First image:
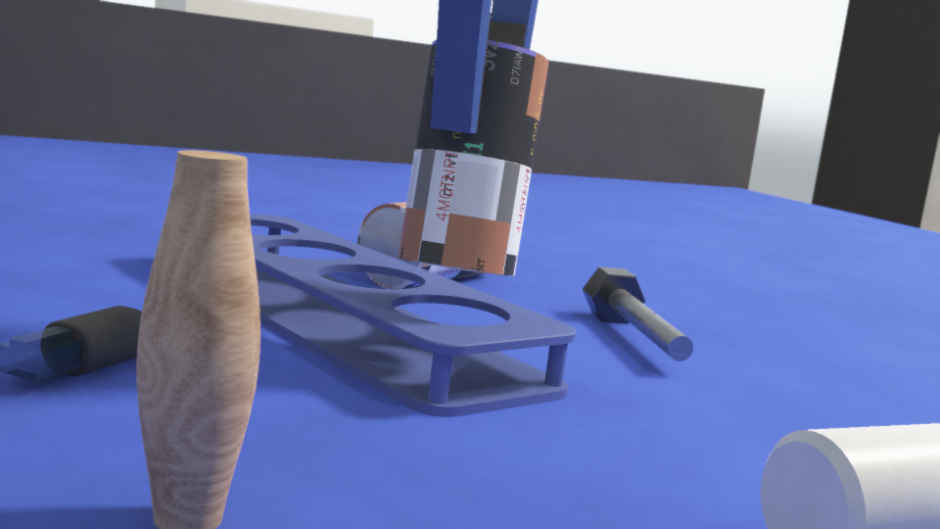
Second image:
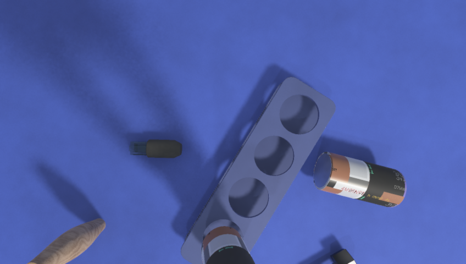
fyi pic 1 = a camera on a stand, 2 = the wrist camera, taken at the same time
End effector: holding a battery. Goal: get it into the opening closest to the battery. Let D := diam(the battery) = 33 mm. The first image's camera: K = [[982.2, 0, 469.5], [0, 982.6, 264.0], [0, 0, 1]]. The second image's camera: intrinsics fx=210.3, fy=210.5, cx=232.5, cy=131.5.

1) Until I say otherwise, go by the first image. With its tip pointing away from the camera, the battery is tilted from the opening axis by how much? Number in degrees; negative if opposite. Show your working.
If it were straight, the battery would be seen about 79° from end-on
It's seen about 89° from end-on
Its back end leans 89 - 79 = 10° away from the camera, so its tip points towards the camera
Answer: -10
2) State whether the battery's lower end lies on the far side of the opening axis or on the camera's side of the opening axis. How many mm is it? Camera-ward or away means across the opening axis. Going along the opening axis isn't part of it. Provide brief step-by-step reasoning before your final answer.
The first image: tip at [455, 267], opening at [450, 309]
The second image: tip at [222, 247], opening at [223, 239]
Let g be the gap along the axis, d the offset away from the first image's camera, and s the offset to the right in the first image
s ≈ 0.0 mm
In the first image it looks 11.7 mm out along the axis: 0.97 g + 0.23 d = 11.7
In the second image it looks 0.1 mm across the axis (right is positive): 0.92 d + 0.39 s = 0.1
Solving: g = 12.0 mm, d = 0.1 mm
Answer: 0.1 mm to the far side
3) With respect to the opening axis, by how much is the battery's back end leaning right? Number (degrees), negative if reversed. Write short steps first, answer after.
Tip at [455, 267]
50 mm back along its center line: [484, 90]
If it were straight, that would be at [476, 87]
The difference has a component of 7.6 px right
At about 3.64 px/mm, that's 7.6 / 3.64 = 2.1 mm
Its back end leans asin(2.1 / 50) = 2° that way, so its tip points left
Answer: 2
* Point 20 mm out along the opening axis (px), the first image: [459, 239]
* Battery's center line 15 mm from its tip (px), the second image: [225, 258]
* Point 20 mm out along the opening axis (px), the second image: [222, 253]
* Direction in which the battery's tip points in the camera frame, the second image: [-0.19, 0.03, 0.98]
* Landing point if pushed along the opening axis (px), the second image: [223, 239]
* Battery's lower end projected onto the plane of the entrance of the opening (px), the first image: [451, 309]
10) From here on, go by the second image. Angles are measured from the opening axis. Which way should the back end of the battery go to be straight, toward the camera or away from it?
Away from the camera, by 2°.
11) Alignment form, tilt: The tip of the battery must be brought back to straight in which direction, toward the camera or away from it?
The tip must be brought back 2° toward the camera.
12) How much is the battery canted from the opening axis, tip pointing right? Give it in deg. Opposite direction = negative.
-10
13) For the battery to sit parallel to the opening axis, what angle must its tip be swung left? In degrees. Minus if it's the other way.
-10
